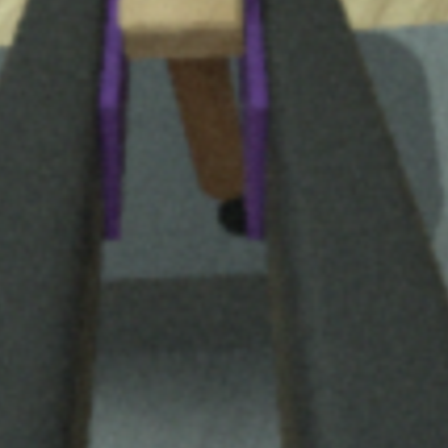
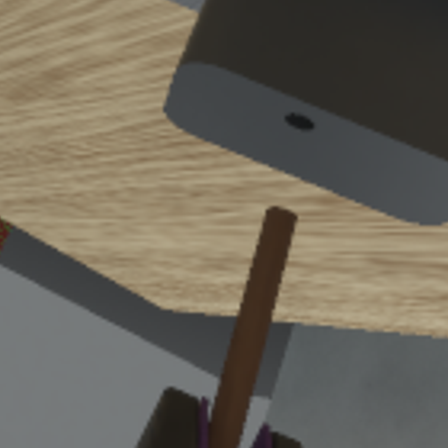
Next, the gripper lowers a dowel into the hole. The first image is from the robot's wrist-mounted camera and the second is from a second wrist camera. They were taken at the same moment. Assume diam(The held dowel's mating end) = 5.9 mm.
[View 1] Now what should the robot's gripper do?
Tilt the dowel's back end 3 degrees right and 3 degrees to the far side, pivoting on its tip. Move the dowel 2.0 mm right and 1.9 mm to the far side. Then push it straight in.
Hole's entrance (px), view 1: [240, 214]
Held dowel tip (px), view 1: [222, 176]
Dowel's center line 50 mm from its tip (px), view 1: [186, 8]
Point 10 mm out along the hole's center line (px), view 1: [240, 188]
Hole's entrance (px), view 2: [299, 122]
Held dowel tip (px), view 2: [282, 213]
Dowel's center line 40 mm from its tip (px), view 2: [223, 435]
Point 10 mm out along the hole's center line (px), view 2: [284, 167]
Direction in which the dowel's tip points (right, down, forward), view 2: [0.26, -0.87, 0.42]
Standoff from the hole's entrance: 19.5 mm
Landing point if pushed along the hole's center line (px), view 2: [312, 122]
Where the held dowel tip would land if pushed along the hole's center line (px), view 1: [225, 228]
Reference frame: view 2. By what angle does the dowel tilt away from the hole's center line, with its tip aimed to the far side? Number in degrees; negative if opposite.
2
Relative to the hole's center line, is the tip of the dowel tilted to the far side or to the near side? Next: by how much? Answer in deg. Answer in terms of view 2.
Far side, 2 degrees
